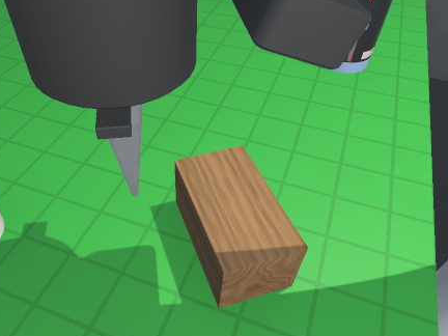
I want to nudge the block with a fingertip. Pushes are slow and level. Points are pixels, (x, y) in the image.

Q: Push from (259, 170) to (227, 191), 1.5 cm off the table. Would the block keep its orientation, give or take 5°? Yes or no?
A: No

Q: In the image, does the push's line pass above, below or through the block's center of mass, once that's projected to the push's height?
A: Above it

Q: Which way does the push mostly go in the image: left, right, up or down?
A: left
